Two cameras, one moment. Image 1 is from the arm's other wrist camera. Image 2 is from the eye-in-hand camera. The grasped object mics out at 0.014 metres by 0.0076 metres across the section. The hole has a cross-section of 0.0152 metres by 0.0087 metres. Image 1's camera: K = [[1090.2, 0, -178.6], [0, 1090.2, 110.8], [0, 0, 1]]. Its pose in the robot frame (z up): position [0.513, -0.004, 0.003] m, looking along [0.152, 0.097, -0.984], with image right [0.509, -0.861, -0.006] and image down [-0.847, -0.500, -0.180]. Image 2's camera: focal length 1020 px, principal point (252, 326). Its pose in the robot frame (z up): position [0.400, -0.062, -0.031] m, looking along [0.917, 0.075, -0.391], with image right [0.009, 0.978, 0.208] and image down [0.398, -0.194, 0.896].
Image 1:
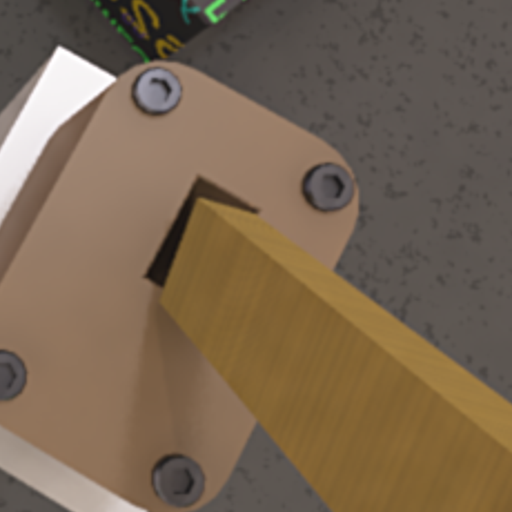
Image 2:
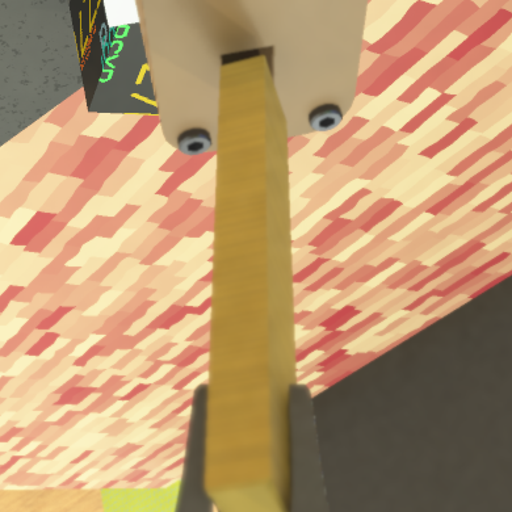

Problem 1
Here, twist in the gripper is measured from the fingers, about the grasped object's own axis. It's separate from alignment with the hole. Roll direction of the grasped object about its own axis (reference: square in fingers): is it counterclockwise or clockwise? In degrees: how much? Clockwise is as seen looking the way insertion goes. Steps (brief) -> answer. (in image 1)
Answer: Across its tip, its midline runs from (187, 304) to (223, 208)
Square in the fingers, that would run from (174, 298) to (237, 214)
So it's rolled about 17° counterclockwise
=> counterclockwise, 17°

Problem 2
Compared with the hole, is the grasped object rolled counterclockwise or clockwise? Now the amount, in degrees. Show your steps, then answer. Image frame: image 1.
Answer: Across its tip, its midline runs from (187, 304) to (223, 208)
Matched to the hole, that would run from (176, 299) to (235, 213)
So it's rolled about 14° counterclockwise
=> counterclockwise, 14°

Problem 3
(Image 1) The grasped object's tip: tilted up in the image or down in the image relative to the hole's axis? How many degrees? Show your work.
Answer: Tip at (205, 256)
50 mm back along its center line: (423, 464)
If it were straight, that would be at (420, 225)
The difference has a component of 242.0 px down in the image
At about 13.16 px/mm, that's 242.0 / 13.16 = 18.4 mm
Its back end leans asin(18.4 / 50) = 22° that way, so its tip points up in the image
=> up, 22°

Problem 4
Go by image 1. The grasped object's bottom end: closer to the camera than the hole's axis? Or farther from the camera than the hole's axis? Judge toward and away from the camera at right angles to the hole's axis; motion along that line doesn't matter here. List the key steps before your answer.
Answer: Image 1: tip at (205, 256), hole at (202, 243)
Image 2: tip at (254, 93), hole at (248, 79)
Let g be the gap along the axis, d the offset away from image 1's camera, and s the offset downward in image 1
s ≈ 1.7 mm
In image 1 it looks 0.0 mm out along the axis: 0.33 g + 0.95 d - 0.02 s = 0.0
In image 2 it looks 2.4 mm out along the axis: 0.81 g + 0.31 d - 0.5 s = 2.4
Solving: g = 4.6 mm, d = -1.6 mm
=> closer

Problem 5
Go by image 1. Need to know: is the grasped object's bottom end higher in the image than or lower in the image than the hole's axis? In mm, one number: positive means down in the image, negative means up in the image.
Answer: 1.7

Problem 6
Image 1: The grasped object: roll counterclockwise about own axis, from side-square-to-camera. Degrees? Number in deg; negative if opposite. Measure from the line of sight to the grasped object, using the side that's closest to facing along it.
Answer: 27
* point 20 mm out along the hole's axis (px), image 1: (263, 232)
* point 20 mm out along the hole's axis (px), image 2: (273, 176)
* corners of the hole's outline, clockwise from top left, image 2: (221, 55), (273, 46), (272, 101), (224, 110)
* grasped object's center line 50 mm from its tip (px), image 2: (254, 310)
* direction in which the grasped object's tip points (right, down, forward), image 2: [0.00, -0.74, 0.67]
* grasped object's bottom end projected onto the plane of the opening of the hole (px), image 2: (248, 70)
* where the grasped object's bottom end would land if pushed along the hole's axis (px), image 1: (193, 258)

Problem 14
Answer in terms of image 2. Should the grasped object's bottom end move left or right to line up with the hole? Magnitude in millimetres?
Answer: left, 0.4 mm

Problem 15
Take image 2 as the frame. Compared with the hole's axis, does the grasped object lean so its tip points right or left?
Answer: right

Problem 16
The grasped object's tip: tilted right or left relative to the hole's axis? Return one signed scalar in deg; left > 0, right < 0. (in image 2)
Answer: -8
